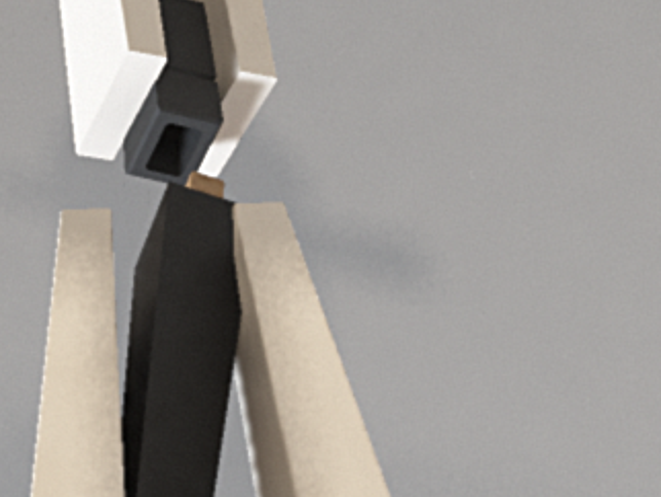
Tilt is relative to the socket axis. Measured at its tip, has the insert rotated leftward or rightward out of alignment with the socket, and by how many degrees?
Rightward, 11°

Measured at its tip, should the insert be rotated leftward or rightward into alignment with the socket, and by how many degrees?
Leftward, 11°

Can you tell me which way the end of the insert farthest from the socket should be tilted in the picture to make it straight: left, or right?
Right

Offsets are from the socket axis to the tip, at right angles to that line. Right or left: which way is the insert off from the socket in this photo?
It's off to the right.

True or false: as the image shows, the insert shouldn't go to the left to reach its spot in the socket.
False

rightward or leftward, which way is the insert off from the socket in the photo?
rightward

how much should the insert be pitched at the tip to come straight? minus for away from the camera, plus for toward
+3°

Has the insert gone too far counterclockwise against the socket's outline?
Yes

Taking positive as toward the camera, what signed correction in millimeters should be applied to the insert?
-5 mm

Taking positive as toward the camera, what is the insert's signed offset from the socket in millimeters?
+5 mm

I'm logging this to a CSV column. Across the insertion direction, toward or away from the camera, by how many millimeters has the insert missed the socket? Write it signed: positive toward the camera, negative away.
5

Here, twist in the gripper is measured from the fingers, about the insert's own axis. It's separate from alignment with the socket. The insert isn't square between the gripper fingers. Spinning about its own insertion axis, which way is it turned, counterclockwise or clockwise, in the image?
clockwise

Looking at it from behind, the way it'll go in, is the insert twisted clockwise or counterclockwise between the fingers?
clockwise
